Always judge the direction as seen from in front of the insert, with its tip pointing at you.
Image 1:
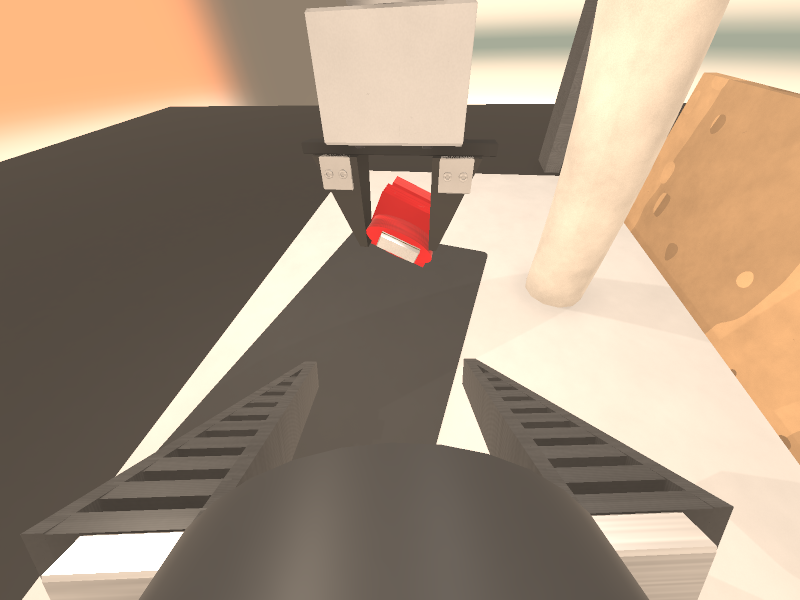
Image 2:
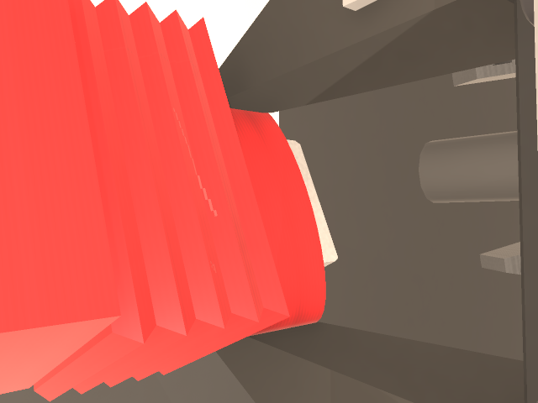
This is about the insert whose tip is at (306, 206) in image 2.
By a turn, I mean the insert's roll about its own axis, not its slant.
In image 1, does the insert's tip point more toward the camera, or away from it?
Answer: Toward
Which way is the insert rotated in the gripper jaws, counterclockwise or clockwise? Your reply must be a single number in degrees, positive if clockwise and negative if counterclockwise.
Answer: 24
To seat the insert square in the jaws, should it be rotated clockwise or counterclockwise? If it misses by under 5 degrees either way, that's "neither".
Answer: Counterclockwise
